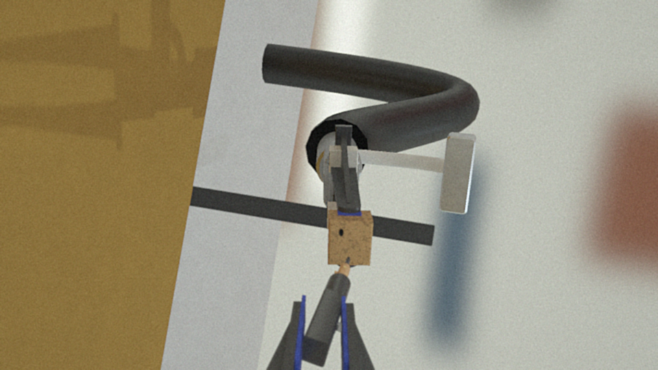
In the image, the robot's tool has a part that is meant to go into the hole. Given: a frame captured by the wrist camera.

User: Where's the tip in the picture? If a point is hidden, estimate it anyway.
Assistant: (348, 259)

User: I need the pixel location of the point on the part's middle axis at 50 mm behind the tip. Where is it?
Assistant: (322, 328)

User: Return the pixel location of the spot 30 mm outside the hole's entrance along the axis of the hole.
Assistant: (343, 261)

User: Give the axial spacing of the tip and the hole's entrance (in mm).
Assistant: 28.3 mm

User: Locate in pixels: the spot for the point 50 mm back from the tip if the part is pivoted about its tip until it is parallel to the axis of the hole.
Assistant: (355, 331)

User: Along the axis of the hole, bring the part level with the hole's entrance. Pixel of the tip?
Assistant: (345, 232)

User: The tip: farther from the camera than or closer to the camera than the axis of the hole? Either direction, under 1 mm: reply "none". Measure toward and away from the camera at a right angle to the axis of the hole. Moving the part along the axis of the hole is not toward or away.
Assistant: none

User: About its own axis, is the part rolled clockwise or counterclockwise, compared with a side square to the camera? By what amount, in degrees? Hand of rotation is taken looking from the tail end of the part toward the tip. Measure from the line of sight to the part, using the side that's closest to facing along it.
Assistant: Can't tell exactly from this view: somewhere between 0 degrees and 36 degrees counterclockwise. I'd look again from closer, or from another side.

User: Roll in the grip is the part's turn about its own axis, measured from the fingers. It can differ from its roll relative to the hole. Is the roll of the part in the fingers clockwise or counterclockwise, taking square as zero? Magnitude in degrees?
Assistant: Unclear from this view: probably between 42 degrees clockwise and 6 degrees clockwise. I'd look again from closer, or from another side.

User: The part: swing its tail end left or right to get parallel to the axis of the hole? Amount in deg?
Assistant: Right, 13 degrees

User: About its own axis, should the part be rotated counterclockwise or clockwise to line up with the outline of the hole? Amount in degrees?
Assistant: Unclear from this view: somewhere between 6 degrees counterclockwise and 42 degrees counterclockwise. A closer look or another angle would help.

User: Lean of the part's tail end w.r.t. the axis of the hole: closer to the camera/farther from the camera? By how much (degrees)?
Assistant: Closer, 1 degree

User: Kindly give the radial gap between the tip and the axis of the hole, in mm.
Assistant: 2.3 mm
